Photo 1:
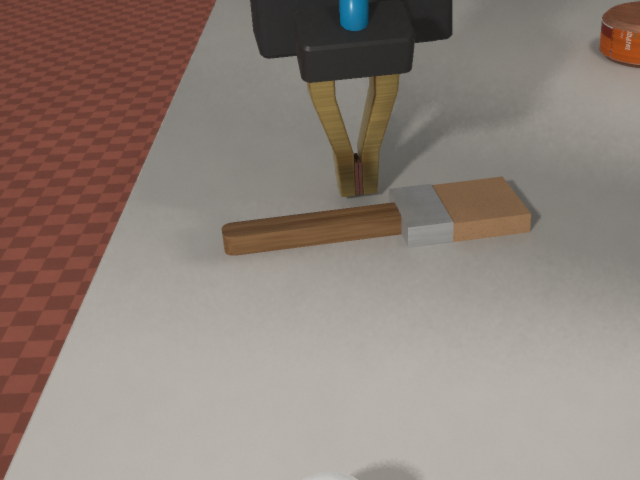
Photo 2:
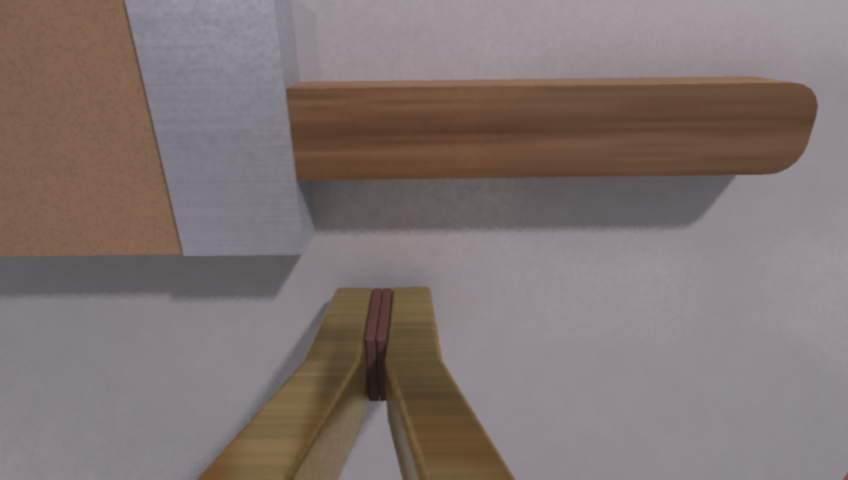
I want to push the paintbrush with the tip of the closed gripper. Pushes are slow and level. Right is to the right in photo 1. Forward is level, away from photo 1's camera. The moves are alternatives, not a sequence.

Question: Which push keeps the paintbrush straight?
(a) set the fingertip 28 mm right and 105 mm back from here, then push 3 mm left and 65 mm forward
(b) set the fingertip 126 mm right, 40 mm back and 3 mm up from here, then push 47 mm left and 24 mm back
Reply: (a)

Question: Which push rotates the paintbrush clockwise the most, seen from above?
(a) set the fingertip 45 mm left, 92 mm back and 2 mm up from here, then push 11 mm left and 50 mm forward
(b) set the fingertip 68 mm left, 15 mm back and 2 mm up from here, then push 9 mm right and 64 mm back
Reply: (a)

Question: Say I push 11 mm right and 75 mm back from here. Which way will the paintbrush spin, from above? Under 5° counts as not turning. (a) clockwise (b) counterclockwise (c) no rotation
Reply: b

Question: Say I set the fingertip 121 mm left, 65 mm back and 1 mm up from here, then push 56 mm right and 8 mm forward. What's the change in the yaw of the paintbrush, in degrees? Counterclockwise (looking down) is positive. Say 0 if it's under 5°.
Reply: 0

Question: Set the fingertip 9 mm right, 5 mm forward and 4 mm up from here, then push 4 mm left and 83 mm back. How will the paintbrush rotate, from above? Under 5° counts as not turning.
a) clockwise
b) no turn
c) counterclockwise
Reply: c
